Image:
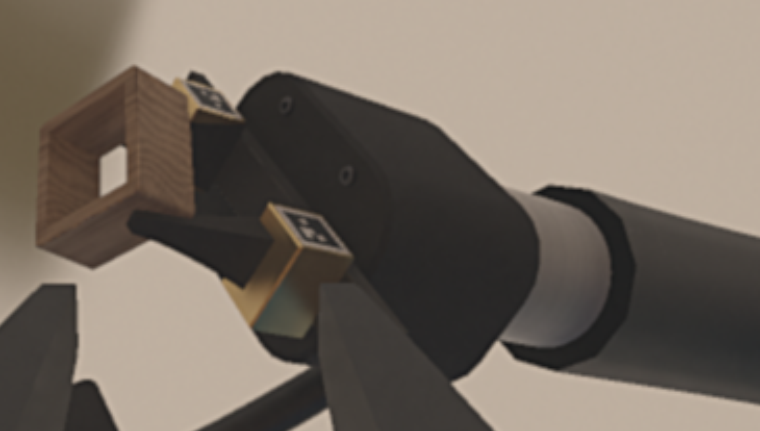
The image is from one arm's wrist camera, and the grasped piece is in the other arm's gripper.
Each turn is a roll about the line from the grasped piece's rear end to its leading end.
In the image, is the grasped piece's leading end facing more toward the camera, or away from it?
Toward

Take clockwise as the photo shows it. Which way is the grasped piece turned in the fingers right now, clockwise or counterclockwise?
Clockwise
